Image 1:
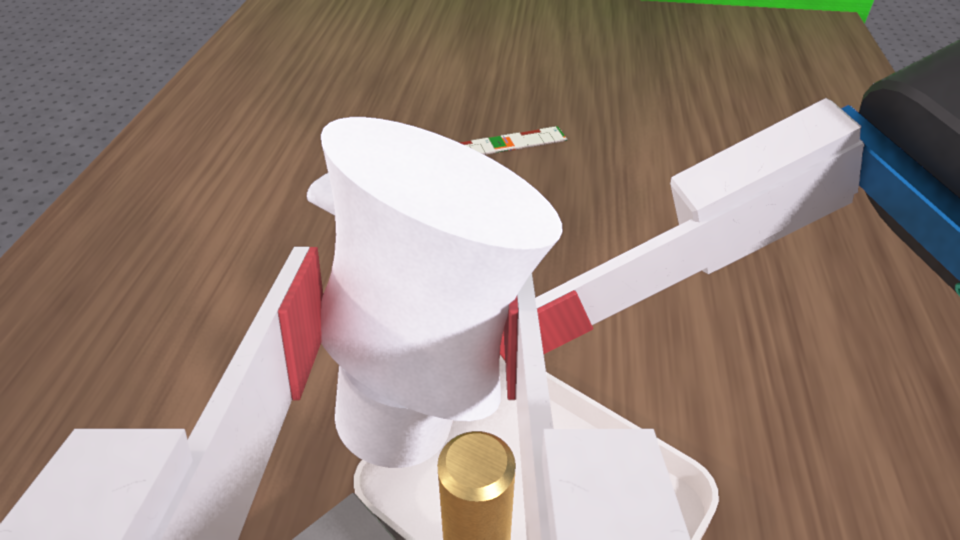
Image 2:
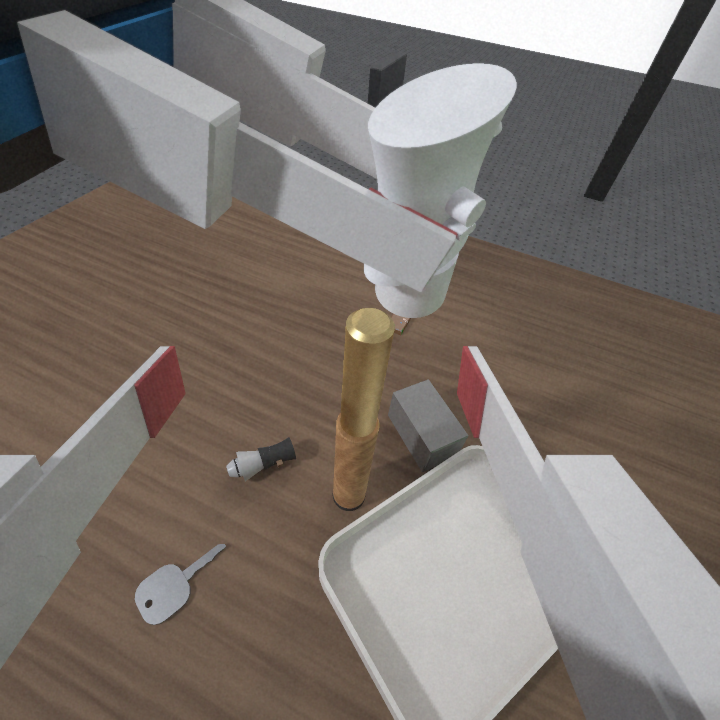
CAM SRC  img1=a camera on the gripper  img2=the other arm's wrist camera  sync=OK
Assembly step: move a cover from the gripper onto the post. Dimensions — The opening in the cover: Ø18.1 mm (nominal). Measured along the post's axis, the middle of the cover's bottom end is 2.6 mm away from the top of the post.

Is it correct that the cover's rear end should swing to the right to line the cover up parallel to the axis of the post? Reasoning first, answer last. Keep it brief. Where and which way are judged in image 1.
Lower end at [393, 416]
50 mm back along its center line: [423, 259]
If it were straight, that would be at [370, 256]
The difference has a component of 52.8 px to the right
At about 5.57 px/mm, that's 52.8 / 5.57 = 9.5 mm
Its rear end leans asin(9.5 / 50) = 11° that way, so its lower end points to the left
So: No
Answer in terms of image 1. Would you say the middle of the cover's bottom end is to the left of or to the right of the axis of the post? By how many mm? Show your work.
Lower end at [393, 416], post at [476, 459]
Gap along the axis ≈ 2.6 mm
Pushed straight on, it lands at [394, 423]
Its miss has a component of 78.6 px to the left
Scale that way ≈ 4.41 px/mm
Offset = 78.6 / 4.41 = 17.8 mm
So: Left, 17.8 mm
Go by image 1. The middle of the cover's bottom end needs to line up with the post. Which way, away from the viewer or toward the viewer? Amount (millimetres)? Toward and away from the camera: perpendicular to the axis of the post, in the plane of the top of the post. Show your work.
Image 1: lower end at [393, 416], post at [476, 459]
Image 2: lower end at [410, 289], post at [370, 321]
Let g be the gap along the axis, d the offset away from image 1's camera, and s the offset to the right in image 1
s ≈ -17.8 mm
In image 1 it looks 9.7 mm out along the axis: 0.52 g + 0.85 d + 0.09 s = 9.7
In image 2 it looks 13.7 mm out along the axis: 0.71 g - 0.06 d - 0.7 s = 13.7
Solving: g = 2.7 mm, d = 11.6 mm
So: Toward, 11.6 mm
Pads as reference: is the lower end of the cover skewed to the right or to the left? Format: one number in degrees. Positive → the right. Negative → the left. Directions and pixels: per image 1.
-11
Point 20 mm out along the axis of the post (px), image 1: [476, 407]
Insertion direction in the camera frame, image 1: [0.00, 0.73, 0.69]
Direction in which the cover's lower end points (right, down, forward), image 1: [-0.19, 0.71, 0.67]
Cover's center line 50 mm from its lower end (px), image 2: [432, 171]
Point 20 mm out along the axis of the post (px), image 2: [376, 276]
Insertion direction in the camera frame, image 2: [-0.07, 0.63, 0.77]
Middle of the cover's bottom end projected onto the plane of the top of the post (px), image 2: [409, 294]
